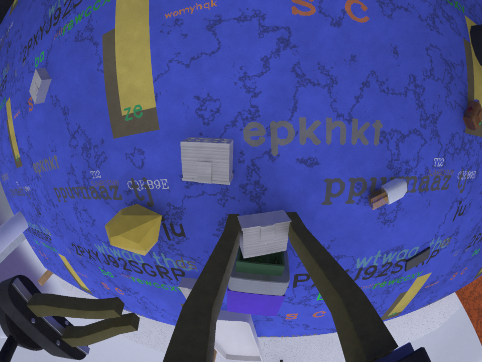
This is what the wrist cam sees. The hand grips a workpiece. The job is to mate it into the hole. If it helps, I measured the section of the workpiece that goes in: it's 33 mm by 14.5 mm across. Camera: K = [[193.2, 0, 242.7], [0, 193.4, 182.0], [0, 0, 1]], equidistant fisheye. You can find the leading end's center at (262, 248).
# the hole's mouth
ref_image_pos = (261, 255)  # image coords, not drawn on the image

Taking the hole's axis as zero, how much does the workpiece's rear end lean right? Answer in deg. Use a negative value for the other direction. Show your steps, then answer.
Leading end at (262, 248)
20 mm back along its center line: (263, 227)
If it were straight, that would be at (266, 228)
The difference has a component of 2.6 px left
At about 1.41 px/mm, that's 2.6 / 1.41 = 1.8 mm
Its rear end leans asin(1.8 / 20) = 5° that way, so its leading end points right
So: -5
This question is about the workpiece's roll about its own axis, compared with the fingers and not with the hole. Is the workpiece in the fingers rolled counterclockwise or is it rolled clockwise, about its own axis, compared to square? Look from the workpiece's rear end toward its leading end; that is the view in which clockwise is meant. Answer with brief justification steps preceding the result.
Across its leading end, its midline runs from (241, 252) to (282, 244)
Square in the fingers, that would run from (241, 249) to (283, 247)
So it's rolled about 11° counterclockwise
So: counterclockwise
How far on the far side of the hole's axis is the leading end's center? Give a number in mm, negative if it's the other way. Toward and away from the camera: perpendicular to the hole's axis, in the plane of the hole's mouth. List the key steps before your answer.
Leading end at (262, 248), hole at (261, 255)
Gap along the axis ≈ 5.3 mm
Pushed straight in, it lands at (261, 253)
Its miss has a component of 2.6 px away from the camera
Scale that way ≈ 0.9 px/mm
Offset = 2.6 / 0.9 = 2.9 mm
So: 2.9
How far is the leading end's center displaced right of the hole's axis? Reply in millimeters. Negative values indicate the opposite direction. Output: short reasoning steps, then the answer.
Leading end at (262, 248), hole at (261, 255)
Gap along the axis ≈ 5.3 mm
Pushed straight in, it lands at (261, 253)
Its miss has a component of 0.2 px right
Scale that way ≈ 1.28 px/mm
Offset = 0.2 / 1.28 = 0.2 mm
So: 0.2
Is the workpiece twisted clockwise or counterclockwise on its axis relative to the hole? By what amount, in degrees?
18° counterclockwise
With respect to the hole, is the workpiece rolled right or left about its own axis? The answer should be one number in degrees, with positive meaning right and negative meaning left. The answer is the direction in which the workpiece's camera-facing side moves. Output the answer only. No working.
18
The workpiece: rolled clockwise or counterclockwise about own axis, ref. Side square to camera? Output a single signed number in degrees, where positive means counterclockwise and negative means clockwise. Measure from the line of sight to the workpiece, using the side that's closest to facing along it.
19
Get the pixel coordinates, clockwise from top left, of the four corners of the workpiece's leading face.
(239, 245), (279, 239), (286, 250), (243, 258)
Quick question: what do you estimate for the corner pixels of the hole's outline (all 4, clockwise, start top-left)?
(240, 246), (282, 251), (282, 264), (238, 260)
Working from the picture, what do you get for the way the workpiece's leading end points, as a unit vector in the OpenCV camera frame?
[0.02, 0.92, 0.39]
